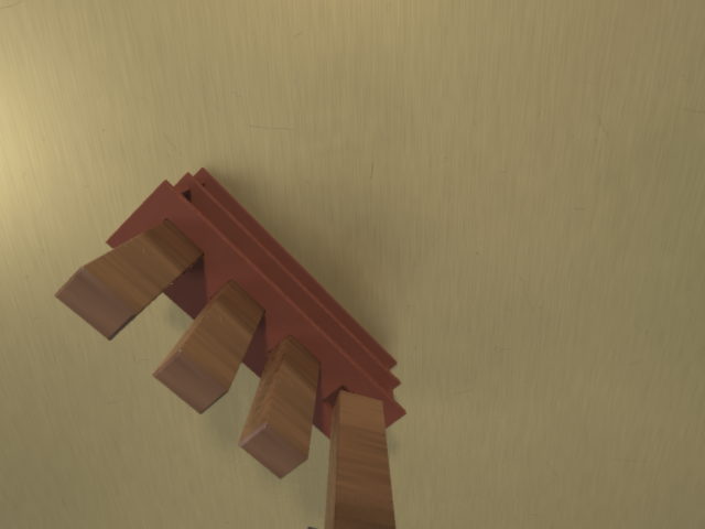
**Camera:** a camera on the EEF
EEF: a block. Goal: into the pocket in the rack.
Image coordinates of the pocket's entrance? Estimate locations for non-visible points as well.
(347, 405)
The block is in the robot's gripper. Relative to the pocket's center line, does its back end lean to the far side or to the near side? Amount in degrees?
0°
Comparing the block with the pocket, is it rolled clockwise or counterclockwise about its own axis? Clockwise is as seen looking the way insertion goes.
Counterclockwise
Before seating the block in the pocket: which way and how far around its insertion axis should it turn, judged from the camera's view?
clockwise 30°
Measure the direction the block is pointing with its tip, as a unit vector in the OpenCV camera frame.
[0.00, -0.33, 0.94]
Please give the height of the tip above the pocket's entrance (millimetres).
7.5 mm
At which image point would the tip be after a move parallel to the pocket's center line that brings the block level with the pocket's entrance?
(356, 394)
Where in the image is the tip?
(357, 406)
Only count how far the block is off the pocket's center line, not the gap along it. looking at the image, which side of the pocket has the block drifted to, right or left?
right
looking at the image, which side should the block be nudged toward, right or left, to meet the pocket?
left
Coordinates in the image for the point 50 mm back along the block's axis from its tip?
(359, 525)
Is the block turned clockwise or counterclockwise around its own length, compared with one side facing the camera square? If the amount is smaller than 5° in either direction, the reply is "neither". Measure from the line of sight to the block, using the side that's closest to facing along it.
Clockwise
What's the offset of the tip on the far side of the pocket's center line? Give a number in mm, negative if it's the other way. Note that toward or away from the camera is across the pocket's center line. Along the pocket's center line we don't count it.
-5.7
